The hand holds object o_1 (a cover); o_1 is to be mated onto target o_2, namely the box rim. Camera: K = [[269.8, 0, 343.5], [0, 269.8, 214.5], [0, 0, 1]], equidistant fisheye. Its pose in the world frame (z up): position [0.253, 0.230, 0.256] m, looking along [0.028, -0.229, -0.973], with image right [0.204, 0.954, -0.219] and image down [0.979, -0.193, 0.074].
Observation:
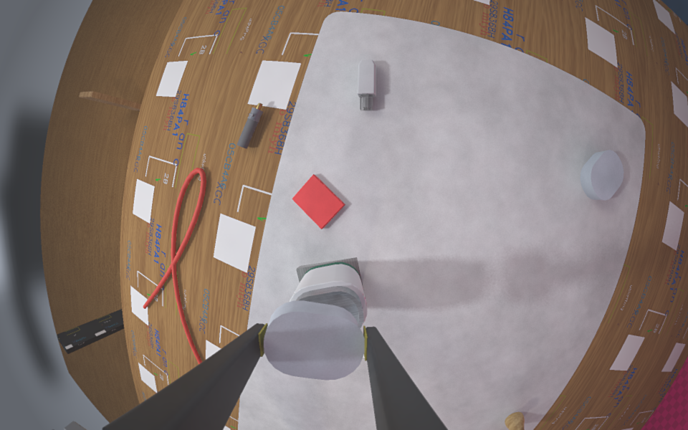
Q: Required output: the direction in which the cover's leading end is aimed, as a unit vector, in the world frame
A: [0.01, -0.36, -0.93]
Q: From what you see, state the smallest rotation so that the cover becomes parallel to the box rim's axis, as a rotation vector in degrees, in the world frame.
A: [8, 1, 0]
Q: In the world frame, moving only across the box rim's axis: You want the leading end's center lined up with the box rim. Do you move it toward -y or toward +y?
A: +y
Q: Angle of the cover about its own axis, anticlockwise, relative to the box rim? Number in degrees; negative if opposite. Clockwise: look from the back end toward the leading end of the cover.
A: -22.5
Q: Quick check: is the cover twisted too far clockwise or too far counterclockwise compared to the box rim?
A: clockwise
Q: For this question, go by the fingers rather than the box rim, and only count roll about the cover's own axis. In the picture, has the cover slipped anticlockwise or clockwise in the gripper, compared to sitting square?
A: clockwise
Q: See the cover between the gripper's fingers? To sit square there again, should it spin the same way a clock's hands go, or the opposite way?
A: It should spin the opposite way to a clock's hands, by 10.5°.
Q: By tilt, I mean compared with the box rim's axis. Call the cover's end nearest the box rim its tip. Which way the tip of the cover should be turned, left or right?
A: It should be turned to the right.
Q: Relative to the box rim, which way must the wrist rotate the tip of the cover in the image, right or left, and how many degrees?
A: Right, 6.9 degrees
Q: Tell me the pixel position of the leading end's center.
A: (313, 333)
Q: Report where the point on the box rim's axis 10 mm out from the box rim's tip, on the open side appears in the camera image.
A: (325, 324)
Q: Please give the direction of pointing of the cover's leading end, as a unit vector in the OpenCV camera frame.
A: [-0.13, 0.01, 0.99]
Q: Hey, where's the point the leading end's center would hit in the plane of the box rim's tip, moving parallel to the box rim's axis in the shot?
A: (317, 317)
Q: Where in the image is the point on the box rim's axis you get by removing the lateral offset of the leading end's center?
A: (324, 334)
